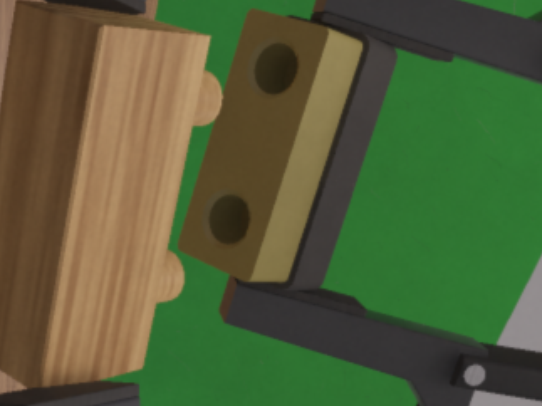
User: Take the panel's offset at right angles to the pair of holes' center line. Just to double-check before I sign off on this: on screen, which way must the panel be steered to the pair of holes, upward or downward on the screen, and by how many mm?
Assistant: Upward, 9 mm

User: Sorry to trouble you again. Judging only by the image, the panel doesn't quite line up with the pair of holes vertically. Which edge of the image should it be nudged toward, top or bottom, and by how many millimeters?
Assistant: Top, 9 mm

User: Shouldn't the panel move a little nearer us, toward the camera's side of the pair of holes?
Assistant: No

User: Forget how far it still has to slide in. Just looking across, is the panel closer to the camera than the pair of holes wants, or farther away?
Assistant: closer

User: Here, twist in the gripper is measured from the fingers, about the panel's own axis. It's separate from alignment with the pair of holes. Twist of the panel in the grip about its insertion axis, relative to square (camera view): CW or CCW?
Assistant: CW

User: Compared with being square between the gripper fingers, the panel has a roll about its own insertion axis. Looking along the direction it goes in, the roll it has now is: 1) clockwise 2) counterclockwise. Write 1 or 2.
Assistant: 1

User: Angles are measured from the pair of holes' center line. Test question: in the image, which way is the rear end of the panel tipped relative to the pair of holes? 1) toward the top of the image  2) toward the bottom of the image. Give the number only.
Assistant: 2

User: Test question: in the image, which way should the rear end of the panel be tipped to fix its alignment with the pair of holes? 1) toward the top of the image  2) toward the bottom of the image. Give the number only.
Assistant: 1

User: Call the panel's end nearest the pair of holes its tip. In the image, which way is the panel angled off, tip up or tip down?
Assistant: Tip up
